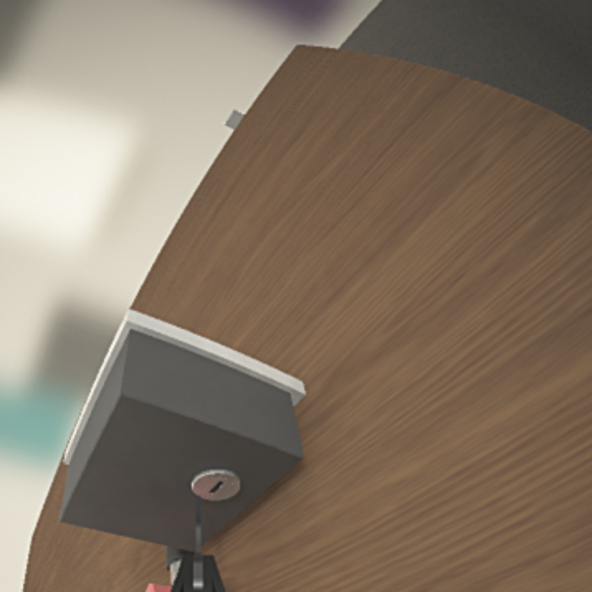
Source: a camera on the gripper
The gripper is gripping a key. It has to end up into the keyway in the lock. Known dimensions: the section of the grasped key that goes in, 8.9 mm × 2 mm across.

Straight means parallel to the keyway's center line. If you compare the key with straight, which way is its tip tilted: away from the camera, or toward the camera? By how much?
Away from the camera, 9 degrees

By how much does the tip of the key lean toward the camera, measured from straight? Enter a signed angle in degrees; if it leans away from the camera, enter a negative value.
-9°
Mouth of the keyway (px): (216, 487)

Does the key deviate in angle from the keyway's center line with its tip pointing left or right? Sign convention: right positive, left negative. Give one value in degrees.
0

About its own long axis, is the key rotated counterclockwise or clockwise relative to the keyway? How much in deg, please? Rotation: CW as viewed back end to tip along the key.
Unclear from this view: probably between 6 degrees counterclockwise and 39 degrees counterclockwise. I'd look again from closer, or from another side.
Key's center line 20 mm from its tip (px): (198, 534)
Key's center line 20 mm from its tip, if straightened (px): (199, 538)
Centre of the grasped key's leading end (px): (198, 497)
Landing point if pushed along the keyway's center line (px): (198, 492)

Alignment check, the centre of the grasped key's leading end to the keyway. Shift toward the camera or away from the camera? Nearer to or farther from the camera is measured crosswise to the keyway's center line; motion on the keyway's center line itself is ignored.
Toward
